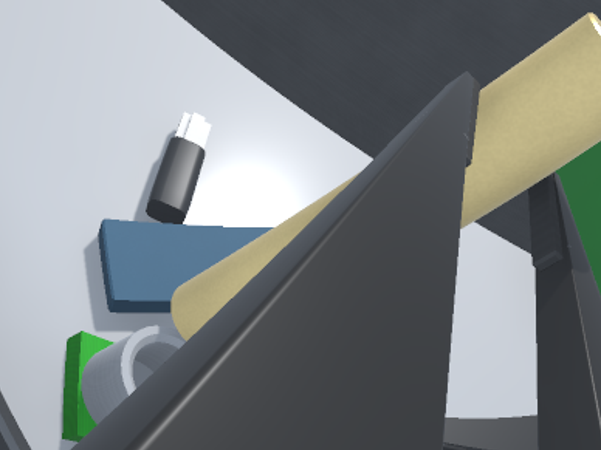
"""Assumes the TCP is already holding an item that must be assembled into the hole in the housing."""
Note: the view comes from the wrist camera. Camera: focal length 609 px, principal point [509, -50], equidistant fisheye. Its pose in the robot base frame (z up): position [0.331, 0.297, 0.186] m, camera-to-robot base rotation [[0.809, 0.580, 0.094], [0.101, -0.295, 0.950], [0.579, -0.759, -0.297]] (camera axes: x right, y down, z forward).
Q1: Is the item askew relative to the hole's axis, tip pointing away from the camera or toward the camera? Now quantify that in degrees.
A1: 0.0 degrees
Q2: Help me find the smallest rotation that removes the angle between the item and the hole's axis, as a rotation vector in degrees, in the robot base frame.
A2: [0, 0, 0]
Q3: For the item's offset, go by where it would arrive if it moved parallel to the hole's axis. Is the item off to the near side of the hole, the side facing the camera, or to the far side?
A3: far
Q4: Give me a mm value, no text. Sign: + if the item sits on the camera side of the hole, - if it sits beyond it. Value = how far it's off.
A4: -16
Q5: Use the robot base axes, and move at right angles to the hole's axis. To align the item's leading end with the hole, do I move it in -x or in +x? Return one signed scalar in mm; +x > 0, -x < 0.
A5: 3
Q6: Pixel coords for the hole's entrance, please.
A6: [172, 379]
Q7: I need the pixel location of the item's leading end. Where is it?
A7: [204, 317]
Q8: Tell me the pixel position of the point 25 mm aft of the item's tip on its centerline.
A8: [260, 287]
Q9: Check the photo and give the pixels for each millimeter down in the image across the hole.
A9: 4.1
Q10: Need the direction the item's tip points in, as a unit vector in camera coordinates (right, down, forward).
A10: [-0.79, 0.60, 0.11]
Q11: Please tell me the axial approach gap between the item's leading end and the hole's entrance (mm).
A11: 6
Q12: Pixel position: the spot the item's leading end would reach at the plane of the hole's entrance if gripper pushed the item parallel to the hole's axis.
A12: [193, 323]
